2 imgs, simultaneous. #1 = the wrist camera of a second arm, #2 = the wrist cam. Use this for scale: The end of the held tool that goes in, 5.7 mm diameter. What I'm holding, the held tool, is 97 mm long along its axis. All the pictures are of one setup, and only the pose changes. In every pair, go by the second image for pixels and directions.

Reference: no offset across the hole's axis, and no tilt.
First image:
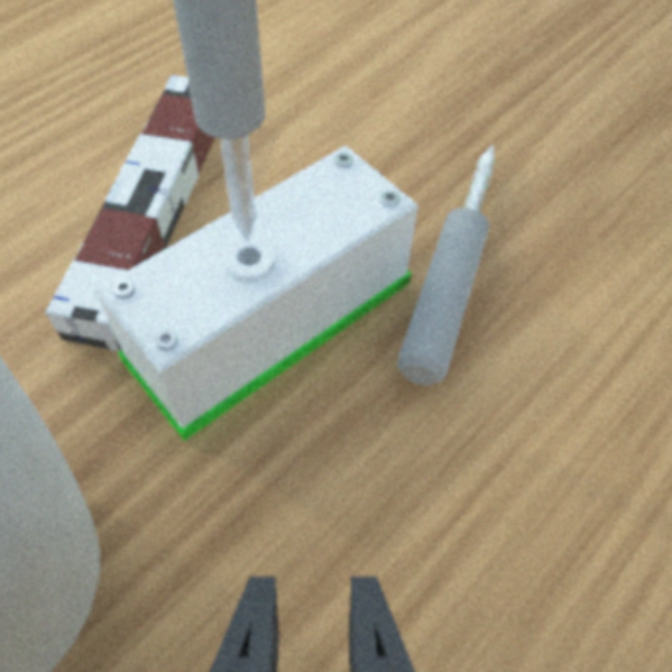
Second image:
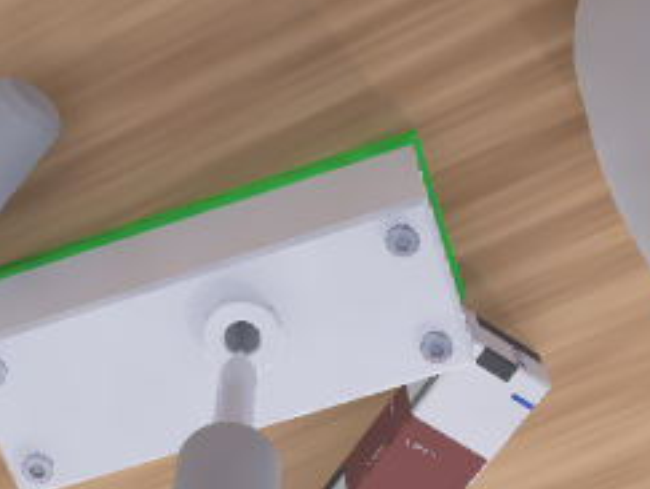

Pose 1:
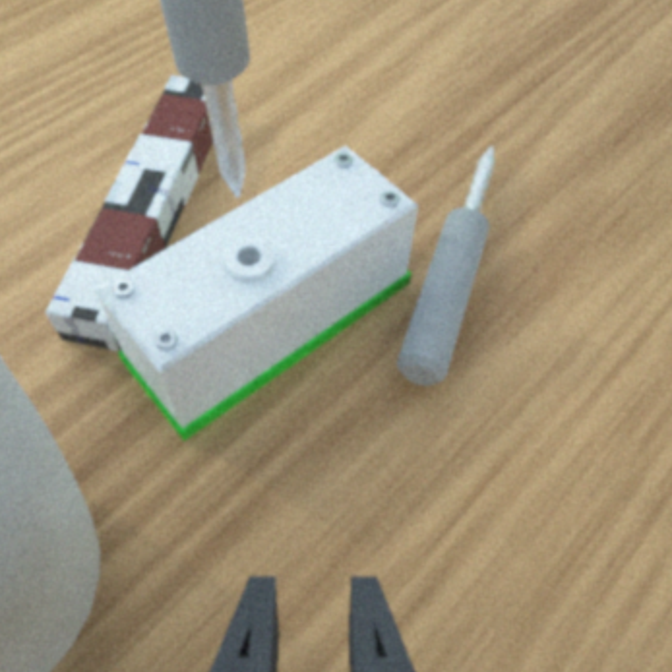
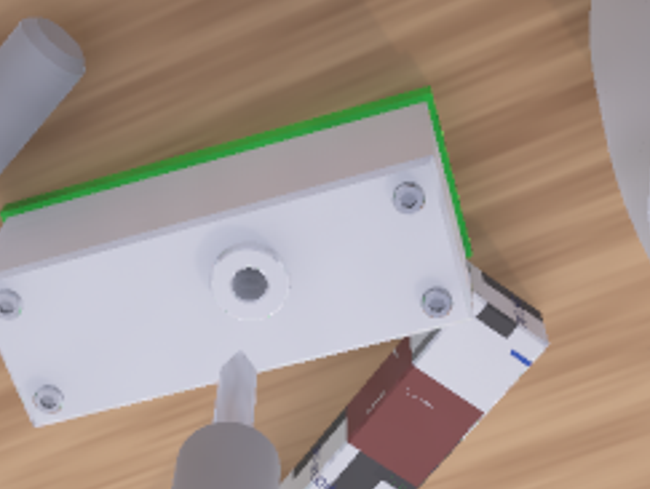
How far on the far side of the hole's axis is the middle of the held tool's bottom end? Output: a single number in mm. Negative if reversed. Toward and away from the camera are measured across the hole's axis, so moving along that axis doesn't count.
4.0

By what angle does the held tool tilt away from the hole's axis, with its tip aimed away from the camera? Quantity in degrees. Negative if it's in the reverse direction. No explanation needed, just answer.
3

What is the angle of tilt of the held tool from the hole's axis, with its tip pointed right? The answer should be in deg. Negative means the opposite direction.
-2
